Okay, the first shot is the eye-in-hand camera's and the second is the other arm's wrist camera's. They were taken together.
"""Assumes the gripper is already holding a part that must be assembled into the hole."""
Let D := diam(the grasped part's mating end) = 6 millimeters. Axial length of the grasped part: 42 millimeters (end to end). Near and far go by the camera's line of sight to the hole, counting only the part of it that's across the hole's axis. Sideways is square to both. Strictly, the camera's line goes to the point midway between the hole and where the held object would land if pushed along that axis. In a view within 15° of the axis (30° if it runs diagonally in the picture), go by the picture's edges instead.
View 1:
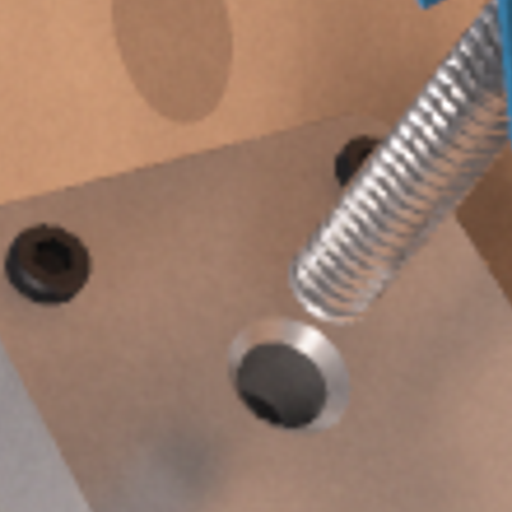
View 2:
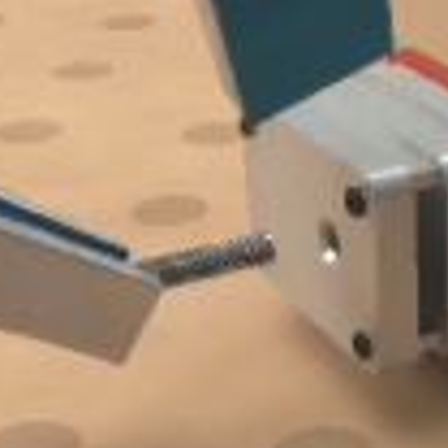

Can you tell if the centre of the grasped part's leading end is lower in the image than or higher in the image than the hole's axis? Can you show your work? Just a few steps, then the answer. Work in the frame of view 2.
Tip at [270, 246], hole at [329, 242]
Gap along the axis ≈ 11.5 mm
Pushed straight in, it lands at [330, 231]
Its miss has a component of 10.7 px toward the top of the picture
Scale that way ≈ 5.73 px/mm
Offset = 10.7 / 5.73 = 1.9 mm
Answer: higher
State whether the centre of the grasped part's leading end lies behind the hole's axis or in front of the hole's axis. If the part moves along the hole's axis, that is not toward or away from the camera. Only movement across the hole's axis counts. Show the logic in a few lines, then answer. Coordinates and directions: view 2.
View 2: tip at [270, 246], hole at [329, 242]
View 1: tip at [330, 284], hole at [289, 375]
Let g be the gap along the axis, d the offset away from view 2's camera, and s the offset downward in view 2
s ≈ -1.9 mm
In view 2 it looks 10.0 mm out along the axis: 0.92 g + 0.38 d = 10.0
In view 1 it looks -1.6 mm across the axis (right is positive): 1.0 d - 0.03 s = -1.6
Solving: g = 11.6 mm, d = -1.7 mm
Answer: in front
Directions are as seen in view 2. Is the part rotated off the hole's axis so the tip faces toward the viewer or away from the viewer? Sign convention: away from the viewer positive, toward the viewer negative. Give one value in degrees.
0
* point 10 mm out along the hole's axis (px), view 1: [355, 295]
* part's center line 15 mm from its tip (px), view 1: [440, 147]
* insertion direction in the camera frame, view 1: [-0.50, 0.61, 0.62]
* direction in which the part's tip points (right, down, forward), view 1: [-0.50, 0.61, 0.62]
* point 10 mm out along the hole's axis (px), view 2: [277, 255]
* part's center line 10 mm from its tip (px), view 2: [216, 259]
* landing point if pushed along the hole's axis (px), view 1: [256, 378]
